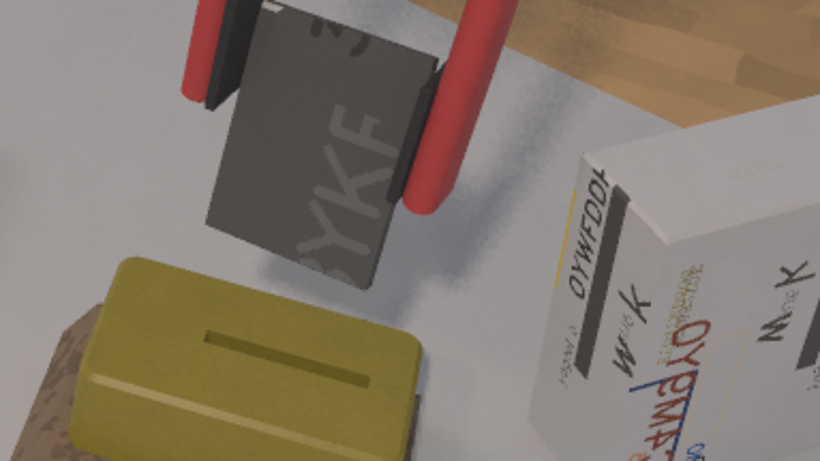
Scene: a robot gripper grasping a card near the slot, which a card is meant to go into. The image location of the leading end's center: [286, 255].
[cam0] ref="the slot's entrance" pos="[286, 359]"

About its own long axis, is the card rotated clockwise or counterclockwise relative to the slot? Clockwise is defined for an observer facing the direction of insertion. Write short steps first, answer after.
Across its leading end, its midline runs from [207, 223] to [368, 289]
Matched to the slot, that would run from [199, 231] to [374, 280]
So it's rolled about 18° clockwise
Final answer: Clockwise
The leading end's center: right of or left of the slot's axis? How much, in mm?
Left, 3.9 mm
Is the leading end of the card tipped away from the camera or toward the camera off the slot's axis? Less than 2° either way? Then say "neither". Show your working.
If it were straight, the card would be seen about 48° from end-on
It's seen about 69° from end-on
Its rear end leans 69 - 48 = 21° away from the camera, so its leading end points toward the camera
Final answer: Toward
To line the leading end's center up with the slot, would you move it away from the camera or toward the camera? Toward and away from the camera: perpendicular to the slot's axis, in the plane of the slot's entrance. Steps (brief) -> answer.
Leading end at [286, 255], slot at [286, 359]
Gap along the axis ≈ 24.3 mm
Pushed straight in, it lands at [252, 378]
Its miss has a component of 28.3 px toward the camera
Scale that way ≈ 5.0 px/mm
Offset = 28.3 / 5.0 = 5.7 mm
Final answer: Away
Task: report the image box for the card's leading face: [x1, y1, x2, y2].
[204, 221, 371, 292]
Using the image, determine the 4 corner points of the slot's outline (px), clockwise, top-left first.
[207, 329], [370, 376], [368, 389], [203, 341]
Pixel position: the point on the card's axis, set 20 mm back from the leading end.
[324, 116]
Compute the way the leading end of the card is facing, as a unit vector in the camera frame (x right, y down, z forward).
[-0.21, 0.91, 0.35]
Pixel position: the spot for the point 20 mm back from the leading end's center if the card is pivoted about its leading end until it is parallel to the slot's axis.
[317, 140]
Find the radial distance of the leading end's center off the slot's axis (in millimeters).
6.9 mm
